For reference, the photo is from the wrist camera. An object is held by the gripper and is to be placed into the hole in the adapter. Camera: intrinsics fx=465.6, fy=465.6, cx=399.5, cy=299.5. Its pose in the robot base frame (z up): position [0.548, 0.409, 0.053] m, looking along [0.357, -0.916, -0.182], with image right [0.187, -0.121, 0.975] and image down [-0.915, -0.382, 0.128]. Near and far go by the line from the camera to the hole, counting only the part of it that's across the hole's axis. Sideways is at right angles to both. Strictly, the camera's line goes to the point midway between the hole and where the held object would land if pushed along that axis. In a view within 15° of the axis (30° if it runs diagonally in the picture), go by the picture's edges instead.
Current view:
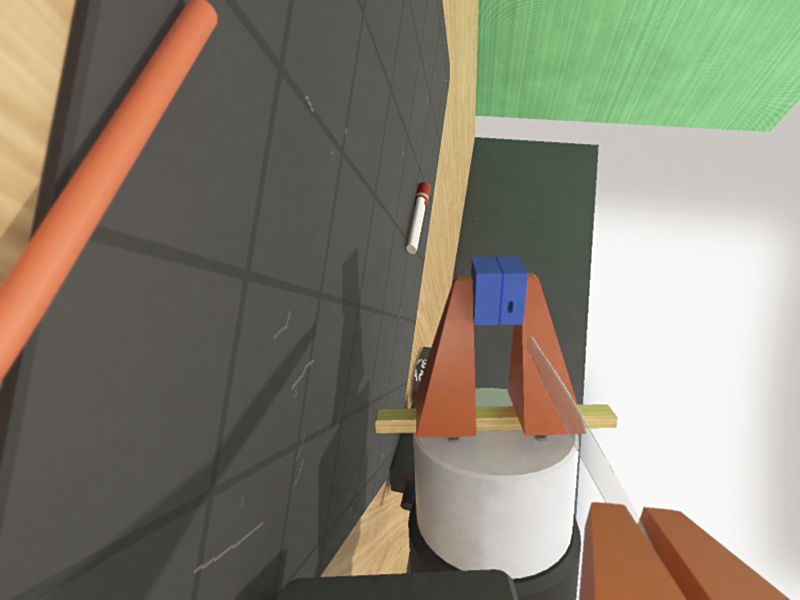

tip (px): (529, 342)
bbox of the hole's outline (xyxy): [507, 301, 513, 313]

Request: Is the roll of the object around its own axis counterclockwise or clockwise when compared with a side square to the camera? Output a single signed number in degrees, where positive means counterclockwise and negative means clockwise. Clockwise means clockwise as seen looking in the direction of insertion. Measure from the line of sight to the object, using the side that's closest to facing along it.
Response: -32

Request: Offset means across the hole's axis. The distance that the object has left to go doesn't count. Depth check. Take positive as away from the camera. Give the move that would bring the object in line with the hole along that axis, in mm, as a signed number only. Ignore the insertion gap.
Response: +1.4

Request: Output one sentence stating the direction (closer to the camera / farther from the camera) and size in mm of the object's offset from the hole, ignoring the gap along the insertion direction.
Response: The object is 1.4 mm closer to the camera.

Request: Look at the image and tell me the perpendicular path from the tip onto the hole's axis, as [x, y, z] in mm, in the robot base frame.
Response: [-1.3, -1.3, -0.6]
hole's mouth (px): (510, 307)

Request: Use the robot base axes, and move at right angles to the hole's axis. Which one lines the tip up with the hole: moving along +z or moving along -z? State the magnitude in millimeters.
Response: 0.6 mm -z

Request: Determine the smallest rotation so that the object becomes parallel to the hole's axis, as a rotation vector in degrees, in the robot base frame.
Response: [-4, -4, -3]

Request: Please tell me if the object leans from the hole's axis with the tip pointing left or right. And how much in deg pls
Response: 4 degrees left

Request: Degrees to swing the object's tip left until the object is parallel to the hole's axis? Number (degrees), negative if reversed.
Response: -4

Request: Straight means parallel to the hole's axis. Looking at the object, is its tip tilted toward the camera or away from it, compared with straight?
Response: toward
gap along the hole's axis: 27.1 mm
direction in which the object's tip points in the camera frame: [-0.07, -0.48, 0.87]
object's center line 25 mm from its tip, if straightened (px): (551, 393)

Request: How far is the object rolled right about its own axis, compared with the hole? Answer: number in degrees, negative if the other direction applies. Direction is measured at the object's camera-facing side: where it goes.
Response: 3
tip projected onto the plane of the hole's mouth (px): (512, 302)
